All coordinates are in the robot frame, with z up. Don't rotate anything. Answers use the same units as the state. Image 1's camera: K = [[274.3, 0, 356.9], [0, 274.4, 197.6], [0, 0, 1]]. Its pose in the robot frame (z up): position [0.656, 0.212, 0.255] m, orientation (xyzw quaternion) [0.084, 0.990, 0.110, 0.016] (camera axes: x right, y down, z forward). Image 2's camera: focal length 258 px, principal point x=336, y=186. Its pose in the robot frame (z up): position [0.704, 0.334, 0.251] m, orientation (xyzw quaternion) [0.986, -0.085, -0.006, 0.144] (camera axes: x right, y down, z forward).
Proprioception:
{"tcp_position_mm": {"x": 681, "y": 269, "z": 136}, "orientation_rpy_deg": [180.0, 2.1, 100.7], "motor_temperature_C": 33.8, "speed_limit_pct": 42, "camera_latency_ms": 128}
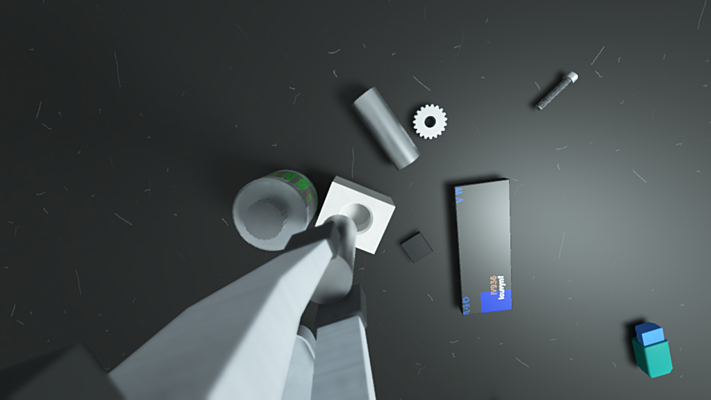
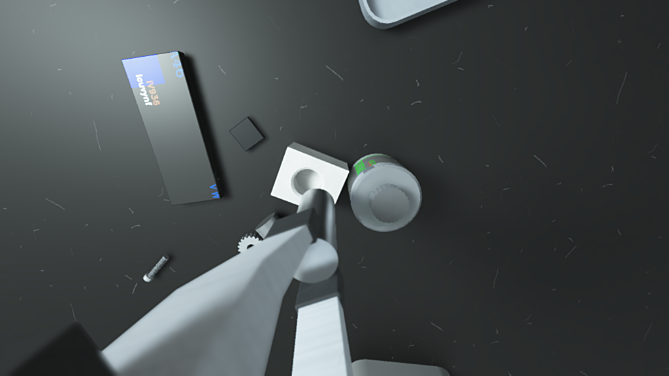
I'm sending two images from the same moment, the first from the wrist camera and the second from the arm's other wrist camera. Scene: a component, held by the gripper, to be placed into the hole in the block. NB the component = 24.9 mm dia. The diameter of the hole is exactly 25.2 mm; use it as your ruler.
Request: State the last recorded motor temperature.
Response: 33.8 C

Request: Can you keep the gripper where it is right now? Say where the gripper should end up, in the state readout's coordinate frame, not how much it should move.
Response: {"x": 681, "y": 269, "z": 136}
